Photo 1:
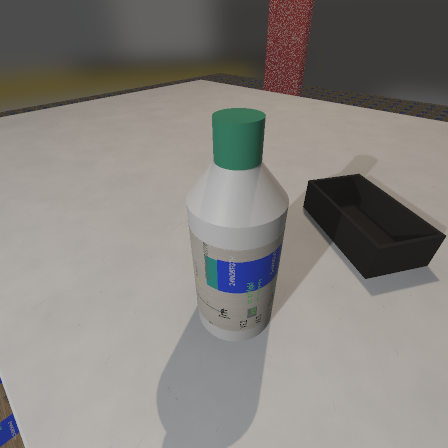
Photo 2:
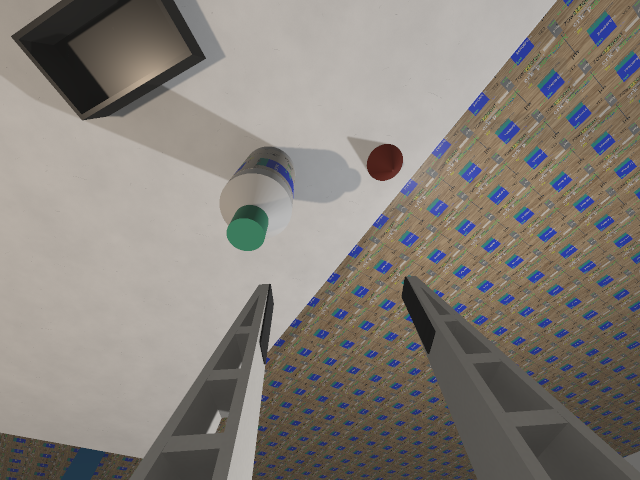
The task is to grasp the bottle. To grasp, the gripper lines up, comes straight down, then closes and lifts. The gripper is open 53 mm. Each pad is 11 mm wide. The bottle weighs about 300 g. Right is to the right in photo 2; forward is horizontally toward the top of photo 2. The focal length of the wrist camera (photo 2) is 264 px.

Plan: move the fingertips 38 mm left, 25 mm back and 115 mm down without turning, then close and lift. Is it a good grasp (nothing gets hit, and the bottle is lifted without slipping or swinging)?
No
